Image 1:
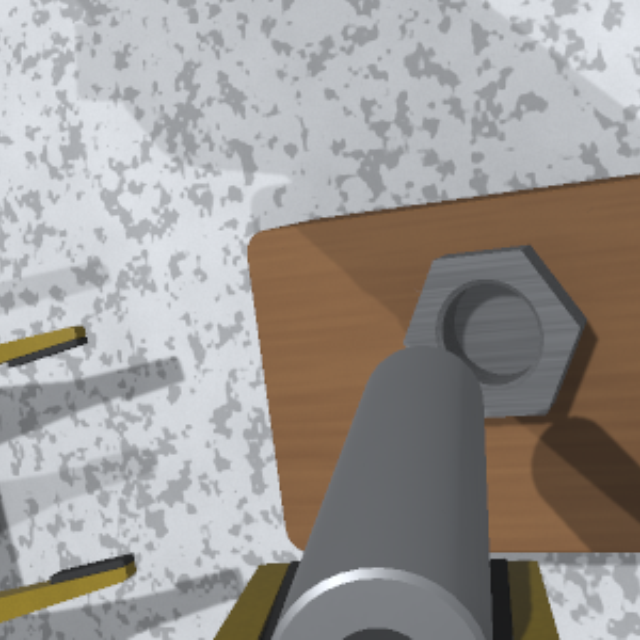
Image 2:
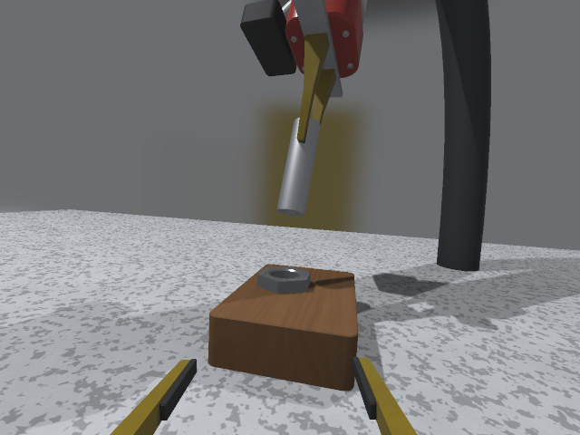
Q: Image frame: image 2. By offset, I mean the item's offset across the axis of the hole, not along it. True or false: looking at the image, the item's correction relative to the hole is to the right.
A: False
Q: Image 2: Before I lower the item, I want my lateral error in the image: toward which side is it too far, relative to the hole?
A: The right.
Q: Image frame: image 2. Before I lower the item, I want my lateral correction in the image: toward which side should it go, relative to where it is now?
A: The left.
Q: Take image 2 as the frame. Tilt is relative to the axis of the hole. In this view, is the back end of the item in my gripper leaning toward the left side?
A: No
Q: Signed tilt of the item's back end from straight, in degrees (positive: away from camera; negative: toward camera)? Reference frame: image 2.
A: +16°
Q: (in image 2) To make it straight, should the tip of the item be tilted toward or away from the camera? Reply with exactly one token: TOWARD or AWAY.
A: AWAY
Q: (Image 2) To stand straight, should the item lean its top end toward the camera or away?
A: toward
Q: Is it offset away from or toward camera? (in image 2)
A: Away
